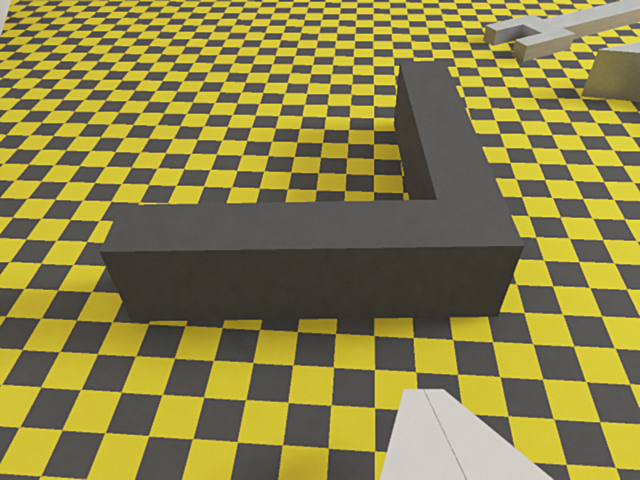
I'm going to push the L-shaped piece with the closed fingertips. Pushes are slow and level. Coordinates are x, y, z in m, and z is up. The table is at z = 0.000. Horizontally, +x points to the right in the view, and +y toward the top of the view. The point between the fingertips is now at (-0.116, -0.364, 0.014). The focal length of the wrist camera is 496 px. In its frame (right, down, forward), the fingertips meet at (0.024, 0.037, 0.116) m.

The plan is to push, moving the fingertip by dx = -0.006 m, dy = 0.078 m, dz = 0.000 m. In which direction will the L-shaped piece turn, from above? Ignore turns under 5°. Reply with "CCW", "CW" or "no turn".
no turn

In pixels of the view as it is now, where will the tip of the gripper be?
(370, 193)

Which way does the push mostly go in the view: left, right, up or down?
up
